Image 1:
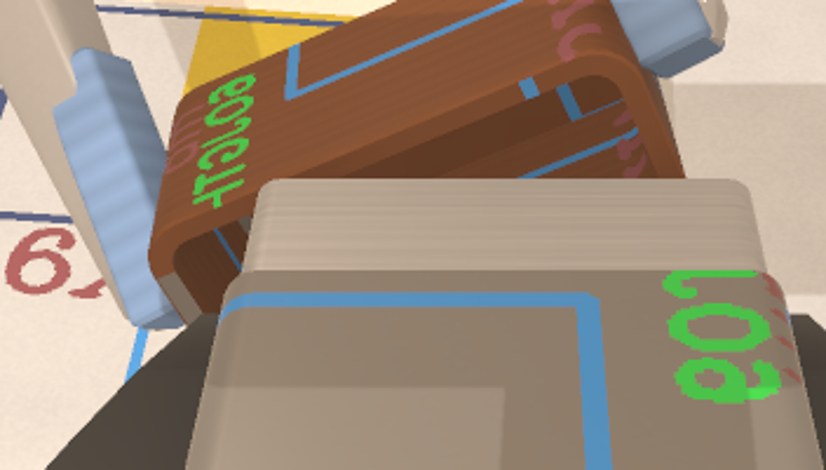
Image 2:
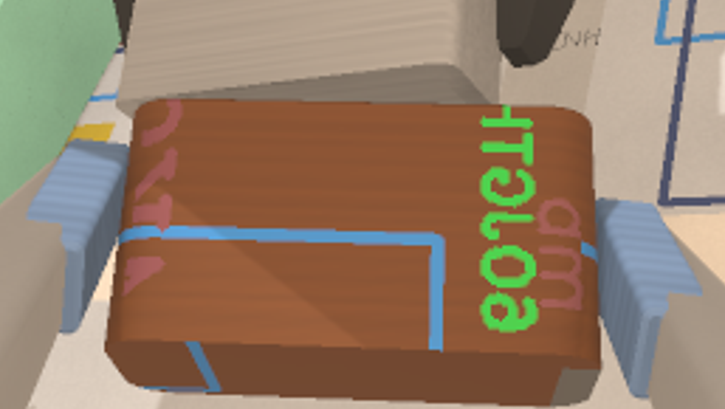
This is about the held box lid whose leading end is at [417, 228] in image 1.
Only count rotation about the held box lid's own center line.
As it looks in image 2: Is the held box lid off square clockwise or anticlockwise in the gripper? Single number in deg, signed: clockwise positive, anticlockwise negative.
-7
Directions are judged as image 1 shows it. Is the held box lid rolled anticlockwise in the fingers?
no
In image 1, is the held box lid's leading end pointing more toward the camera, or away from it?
toward
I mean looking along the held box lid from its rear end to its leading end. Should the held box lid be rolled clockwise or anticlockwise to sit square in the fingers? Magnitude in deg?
clockwise, 7°
